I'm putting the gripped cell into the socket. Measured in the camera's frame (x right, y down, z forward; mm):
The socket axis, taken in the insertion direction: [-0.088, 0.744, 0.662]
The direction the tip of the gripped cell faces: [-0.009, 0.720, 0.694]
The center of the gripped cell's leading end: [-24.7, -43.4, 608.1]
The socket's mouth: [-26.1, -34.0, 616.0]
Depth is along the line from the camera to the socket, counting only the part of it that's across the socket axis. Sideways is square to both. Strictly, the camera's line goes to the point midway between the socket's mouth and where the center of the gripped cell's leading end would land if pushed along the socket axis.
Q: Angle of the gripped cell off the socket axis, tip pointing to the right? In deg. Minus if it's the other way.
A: 5
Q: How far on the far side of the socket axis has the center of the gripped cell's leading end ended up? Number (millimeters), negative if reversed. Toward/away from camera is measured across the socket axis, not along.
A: 0
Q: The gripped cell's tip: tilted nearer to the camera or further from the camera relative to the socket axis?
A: Further
